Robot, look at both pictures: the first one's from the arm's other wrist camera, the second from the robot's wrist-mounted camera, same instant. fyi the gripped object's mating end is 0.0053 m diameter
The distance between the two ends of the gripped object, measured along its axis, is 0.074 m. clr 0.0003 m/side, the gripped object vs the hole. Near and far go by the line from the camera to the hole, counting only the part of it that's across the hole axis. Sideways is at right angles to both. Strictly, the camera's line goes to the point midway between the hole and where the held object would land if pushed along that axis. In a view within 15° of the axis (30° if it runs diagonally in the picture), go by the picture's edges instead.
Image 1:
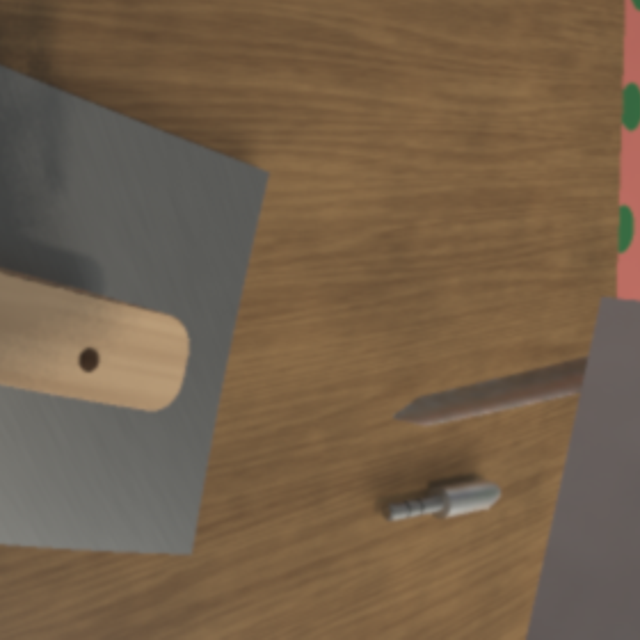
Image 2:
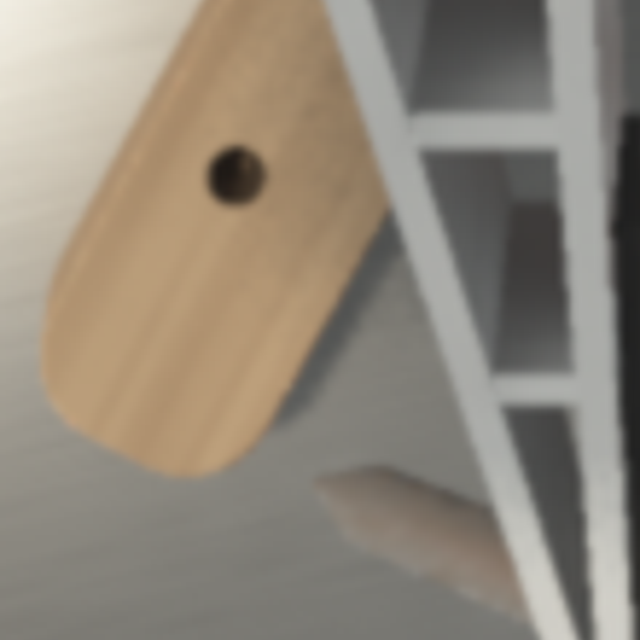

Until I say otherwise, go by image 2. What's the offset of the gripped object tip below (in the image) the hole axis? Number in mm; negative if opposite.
11.3
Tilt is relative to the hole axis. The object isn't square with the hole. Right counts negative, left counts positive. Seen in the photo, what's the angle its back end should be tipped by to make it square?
21°
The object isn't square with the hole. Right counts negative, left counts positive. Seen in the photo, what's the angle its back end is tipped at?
-21°
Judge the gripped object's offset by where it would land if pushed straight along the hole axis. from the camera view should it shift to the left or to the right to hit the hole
to the left
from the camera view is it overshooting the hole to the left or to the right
to the right
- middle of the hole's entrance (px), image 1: (89, 359)
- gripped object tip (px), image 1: (394, 417)
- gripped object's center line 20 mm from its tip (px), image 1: (471, 400)
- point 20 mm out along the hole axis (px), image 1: (137, 378)
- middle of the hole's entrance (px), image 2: (236, 176)
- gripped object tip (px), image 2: (318, 482)
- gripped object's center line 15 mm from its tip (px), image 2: (424, 528)
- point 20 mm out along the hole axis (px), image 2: (245, 199)
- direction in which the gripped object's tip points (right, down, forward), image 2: [-0.57, -0.25, 0.78]
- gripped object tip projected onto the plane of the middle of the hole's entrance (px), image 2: (254, 293)
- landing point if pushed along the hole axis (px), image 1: (126, 337)
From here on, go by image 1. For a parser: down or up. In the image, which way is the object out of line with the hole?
up
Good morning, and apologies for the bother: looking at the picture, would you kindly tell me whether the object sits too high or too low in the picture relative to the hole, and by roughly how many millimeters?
Too high, by 7.9 mm
